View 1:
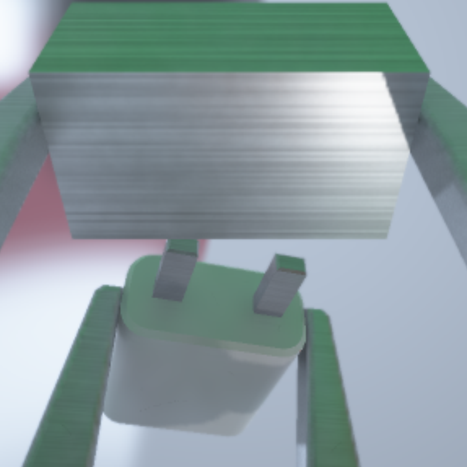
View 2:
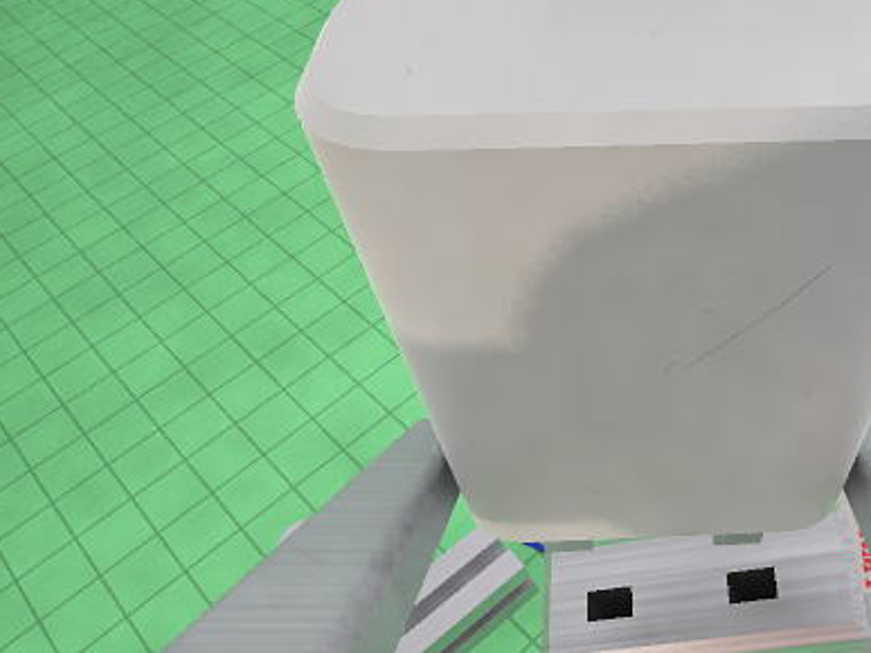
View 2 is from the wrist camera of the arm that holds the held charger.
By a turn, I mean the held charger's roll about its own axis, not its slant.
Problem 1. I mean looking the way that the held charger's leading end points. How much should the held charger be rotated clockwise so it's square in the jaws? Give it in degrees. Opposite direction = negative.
2.7
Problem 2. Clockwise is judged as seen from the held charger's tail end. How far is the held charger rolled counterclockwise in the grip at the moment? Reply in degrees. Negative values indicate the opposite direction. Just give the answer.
2.7
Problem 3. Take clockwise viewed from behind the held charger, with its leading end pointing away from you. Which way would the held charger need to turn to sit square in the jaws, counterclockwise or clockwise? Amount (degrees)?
Clockwise, 2.7 degrees
